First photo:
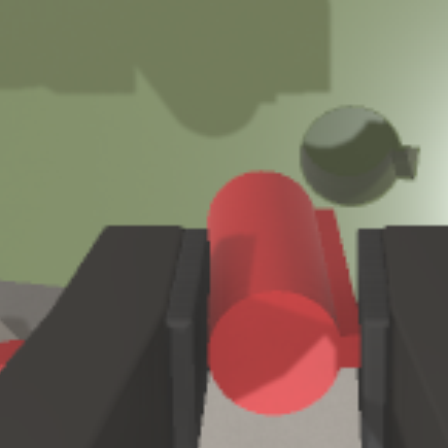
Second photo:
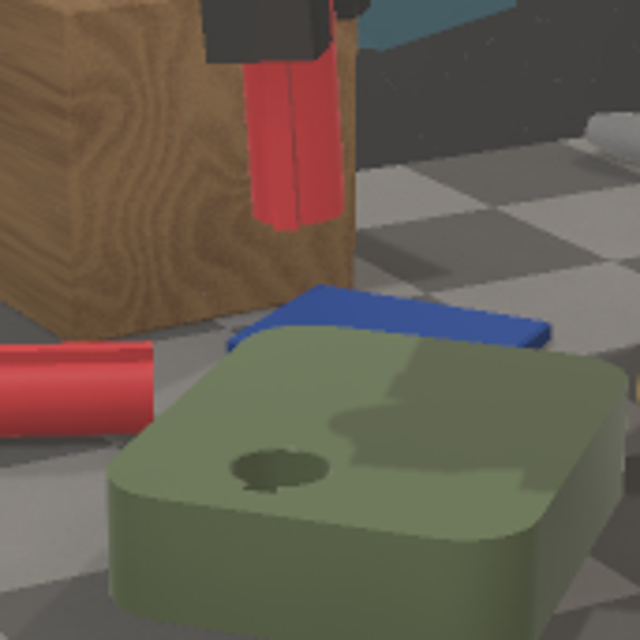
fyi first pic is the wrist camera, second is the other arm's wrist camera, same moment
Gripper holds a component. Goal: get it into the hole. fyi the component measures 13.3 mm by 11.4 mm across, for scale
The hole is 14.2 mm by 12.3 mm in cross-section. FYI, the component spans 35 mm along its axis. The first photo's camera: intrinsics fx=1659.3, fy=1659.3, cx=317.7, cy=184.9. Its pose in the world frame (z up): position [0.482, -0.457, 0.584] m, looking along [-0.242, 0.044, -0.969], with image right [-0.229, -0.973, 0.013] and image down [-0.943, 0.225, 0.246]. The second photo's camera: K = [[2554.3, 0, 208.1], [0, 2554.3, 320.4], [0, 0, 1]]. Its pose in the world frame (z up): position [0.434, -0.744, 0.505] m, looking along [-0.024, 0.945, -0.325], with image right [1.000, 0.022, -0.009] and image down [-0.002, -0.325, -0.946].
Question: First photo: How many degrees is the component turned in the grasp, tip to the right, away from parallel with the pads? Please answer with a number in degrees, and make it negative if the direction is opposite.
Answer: -4

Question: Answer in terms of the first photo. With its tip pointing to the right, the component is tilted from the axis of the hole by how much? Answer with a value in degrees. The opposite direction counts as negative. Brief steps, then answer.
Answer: Tip at (261, 222)
30 mm back along its center line: (273, 331)
If it were straight, that would be at (254, 314)
The difference has a component of 18.1 px to the right
At about 11.42 px/mm, that's 18.1 / 11.42 = 1.6 mm
Its back end leans asin(1.6 / 30) = 3° that way, so its tip points to the left
Answer: -3

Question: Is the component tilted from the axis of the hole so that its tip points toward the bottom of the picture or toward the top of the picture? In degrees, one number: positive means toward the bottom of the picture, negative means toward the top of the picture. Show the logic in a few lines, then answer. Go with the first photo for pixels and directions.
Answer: Tip at (261, 222)
30 mm back along its center line: (273, 331)
If it were straight, that would be at (254, 314)
The difference has a component of 17.1 px toward the bottom of the picture
At about 10.84 px/mm, that's 17.1 / 10.84 = 1.6 mm
Its back end leans asin(1.6 / 30) = 3° that way, so its tip points toward the top of the picture
Answer: -3

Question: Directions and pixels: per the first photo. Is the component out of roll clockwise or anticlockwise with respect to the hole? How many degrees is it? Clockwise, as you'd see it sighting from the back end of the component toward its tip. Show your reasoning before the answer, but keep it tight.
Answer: Across its tip, its midline runs from (198, 223) to (324, 221)
Matched to the hole, that would run from (198, 217) to (324, 228)
So it's rolled about 7° anticlockwise
Answer: 7° anticlockwise

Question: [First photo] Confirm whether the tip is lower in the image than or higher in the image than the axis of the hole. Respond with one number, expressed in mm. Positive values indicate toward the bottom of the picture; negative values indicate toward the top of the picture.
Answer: 0.0
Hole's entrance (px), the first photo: (351, 156)
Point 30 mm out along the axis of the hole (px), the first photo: (360, 222)
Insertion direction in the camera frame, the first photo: [-0.01, -0.25, 0.97]
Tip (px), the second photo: (298, 210)
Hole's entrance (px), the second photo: (280, 466)
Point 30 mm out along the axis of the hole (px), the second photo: (280, 233)
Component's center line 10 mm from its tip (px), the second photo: (293, 132)
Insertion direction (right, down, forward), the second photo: [0.01, 0.95, 0.33]
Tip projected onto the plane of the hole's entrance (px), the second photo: (298, 436)
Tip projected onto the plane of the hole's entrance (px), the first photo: (266, 157)
